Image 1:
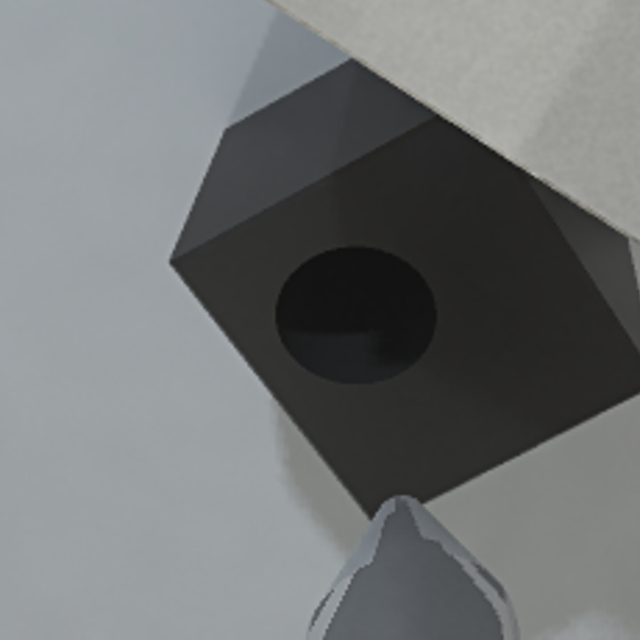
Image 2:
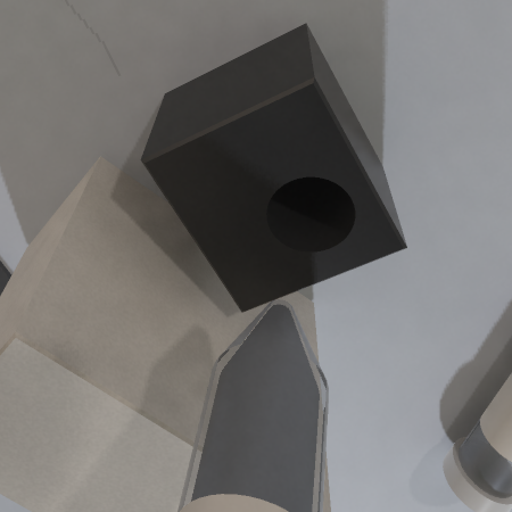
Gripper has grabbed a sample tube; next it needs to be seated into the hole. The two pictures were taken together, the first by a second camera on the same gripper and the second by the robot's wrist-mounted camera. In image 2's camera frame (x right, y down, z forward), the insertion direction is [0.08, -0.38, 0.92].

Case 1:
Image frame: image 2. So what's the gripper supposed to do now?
Swing the sample tube's rear end 7 degrees right and 3 degrees toward the camera, pivoting on its tip. Move the sample tube 7 mm right and 2 mm away from the camera. Then slide it straight in.
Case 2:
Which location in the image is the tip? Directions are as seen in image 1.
(400, 515)
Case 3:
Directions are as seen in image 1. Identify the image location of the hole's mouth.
(356, 316)
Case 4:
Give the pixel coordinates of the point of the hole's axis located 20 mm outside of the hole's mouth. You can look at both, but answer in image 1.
(339, 428)
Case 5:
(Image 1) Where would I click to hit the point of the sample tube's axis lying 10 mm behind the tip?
(407, 591)
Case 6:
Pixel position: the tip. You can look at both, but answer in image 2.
(280, 309)
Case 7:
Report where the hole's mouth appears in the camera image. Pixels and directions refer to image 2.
(310, 215)
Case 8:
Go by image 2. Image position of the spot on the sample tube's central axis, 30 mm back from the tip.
(256, 474)
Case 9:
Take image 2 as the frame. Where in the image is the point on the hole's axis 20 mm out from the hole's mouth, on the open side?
(316, 275)
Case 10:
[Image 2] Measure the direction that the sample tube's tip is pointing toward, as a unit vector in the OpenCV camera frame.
[0.19, -0.43, 0.88]
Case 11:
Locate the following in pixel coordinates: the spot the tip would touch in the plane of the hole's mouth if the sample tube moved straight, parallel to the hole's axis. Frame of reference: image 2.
(278, 208)
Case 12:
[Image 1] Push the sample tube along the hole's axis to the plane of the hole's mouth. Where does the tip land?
(415, 325)
